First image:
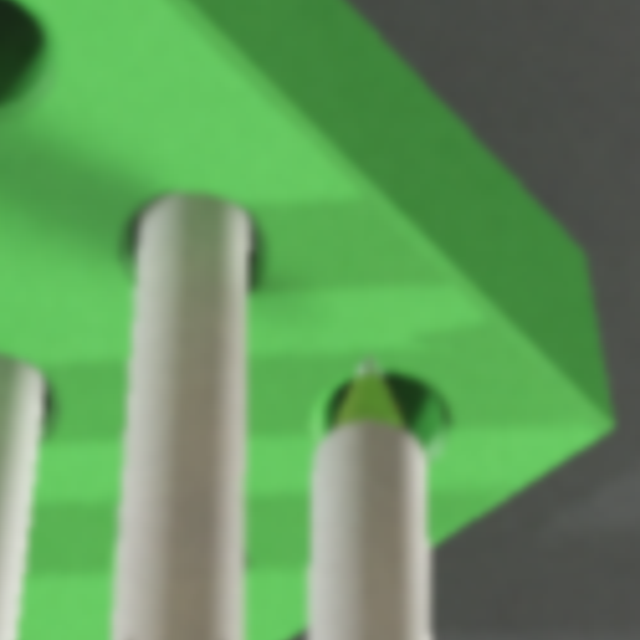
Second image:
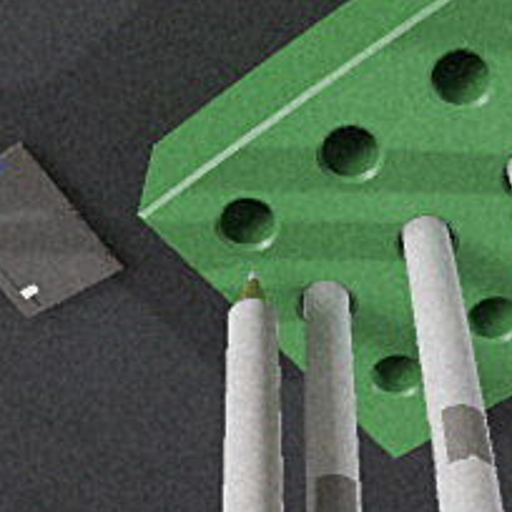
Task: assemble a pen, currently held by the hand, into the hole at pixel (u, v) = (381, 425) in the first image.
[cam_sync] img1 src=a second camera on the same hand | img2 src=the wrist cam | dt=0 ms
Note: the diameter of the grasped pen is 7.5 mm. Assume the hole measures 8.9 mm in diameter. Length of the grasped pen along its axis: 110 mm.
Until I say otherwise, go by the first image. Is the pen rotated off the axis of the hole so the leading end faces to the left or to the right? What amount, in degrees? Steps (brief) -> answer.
Leading end at (369, 360)
20 mm back along its center line: (369, 543)
If it were straight, that would be at (378, 543)
The difference has a component of 9.5 px to the left
At about 15.31 px/mm, that's 9.5 / 15.31 = 0.6 mm
Its back end leans asin(0.6 / 20) = 2° that way, so its leading end points to the right
Final answer: Right, 2°
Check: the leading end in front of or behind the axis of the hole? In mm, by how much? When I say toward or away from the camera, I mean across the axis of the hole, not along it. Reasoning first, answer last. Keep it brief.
The first image: leading end at (369, 360), hole at (381, 425)
The second image: leading end at (253, 273), hole at (247, 224)
Let g be the gap along the axis, d the offset away from the first image's camera, and s the offset to the right in the first image
s ≈ -0.7 mm
In the first image it looks -4.7 mm out along the axis: 0.62 g + 0.79 d = -4.7
In the second image it looks 7.7 mm out along the axis: 0.54 g - 0.84 d + 0.09 s = 7.7
Solving: g = 2.3 mm, d = -7.8 mm
Final answer: In front, 7.8 mm
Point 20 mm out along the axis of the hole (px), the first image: (391, 606)
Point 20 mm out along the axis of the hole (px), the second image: (242, 300)
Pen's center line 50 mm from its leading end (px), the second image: (253, 505)
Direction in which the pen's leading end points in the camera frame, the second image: [0.00, -0.67, 0.74]
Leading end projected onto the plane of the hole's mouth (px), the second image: (253, 264)
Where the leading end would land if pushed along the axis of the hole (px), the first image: (368, 340)
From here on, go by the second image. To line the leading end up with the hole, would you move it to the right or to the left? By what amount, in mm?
Left, 1.4 mm
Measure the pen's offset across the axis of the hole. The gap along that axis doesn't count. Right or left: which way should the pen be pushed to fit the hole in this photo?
It should be pushed to the left.
